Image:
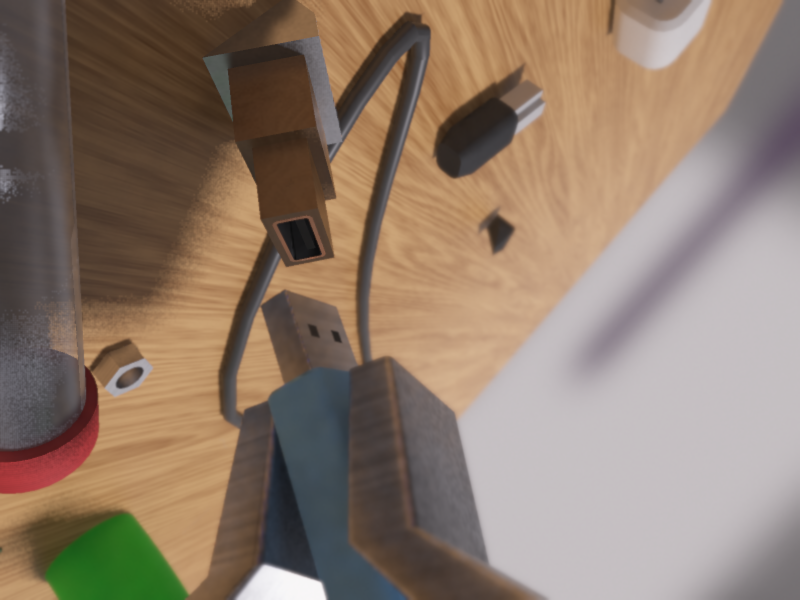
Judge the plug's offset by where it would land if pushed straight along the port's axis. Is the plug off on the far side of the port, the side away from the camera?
No
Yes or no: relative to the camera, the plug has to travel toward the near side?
No
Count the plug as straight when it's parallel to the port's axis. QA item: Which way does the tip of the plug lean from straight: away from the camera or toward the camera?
The tip leans 2° away from the camera.
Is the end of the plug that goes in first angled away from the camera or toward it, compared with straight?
away
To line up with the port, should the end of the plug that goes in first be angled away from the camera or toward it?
toward
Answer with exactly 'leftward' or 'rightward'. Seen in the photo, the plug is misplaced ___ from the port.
leftward
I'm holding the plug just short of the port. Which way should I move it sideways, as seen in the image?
Right.
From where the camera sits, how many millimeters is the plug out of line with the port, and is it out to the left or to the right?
1.4 mm, to the left
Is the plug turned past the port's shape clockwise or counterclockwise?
counterclockwise
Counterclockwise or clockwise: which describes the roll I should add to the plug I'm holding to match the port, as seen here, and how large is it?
Clockwise, 26°.
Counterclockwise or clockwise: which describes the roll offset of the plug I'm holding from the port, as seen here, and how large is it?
Counterclockwise, 26°.
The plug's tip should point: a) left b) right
b
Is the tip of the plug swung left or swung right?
It's swung left.
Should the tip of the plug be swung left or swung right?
It should be swung right.
